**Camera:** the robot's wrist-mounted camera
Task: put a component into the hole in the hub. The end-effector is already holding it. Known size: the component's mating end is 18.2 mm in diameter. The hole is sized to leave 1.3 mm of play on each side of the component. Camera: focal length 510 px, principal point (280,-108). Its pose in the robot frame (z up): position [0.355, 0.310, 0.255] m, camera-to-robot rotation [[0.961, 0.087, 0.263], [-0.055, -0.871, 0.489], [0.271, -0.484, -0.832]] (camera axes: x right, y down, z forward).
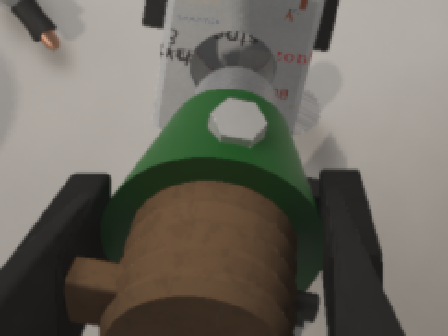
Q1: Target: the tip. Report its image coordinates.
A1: (236,99)
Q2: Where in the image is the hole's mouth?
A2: (232,68)
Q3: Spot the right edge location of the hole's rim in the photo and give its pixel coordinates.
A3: (275,71)
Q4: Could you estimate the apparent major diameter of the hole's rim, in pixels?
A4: 86
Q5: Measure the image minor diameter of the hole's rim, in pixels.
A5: 71
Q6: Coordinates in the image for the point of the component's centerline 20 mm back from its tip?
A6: (223,176)
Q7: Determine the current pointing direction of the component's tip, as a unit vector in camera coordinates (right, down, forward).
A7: [0.03, -0.33, 0.94]
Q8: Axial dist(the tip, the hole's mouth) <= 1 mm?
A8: no
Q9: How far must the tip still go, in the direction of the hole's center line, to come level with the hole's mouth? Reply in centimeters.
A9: 1.0 cm
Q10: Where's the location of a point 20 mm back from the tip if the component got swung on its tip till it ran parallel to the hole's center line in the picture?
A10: (230,176)
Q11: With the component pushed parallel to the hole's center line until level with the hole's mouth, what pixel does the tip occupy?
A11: (238,68)
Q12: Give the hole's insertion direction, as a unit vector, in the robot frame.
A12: [0.20, 0.75, -0.64]
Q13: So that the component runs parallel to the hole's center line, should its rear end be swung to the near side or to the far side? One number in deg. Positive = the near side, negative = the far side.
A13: 1
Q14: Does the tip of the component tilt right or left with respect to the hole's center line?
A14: right
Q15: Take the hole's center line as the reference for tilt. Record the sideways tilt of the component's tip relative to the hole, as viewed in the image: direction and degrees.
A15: Right, 3°
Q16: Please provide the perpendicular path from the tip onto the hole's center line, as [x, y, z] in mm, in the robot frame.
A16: [-1.3, 0.1, -0.3]
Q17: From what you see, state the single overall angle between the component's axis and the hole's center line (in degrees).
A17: 3
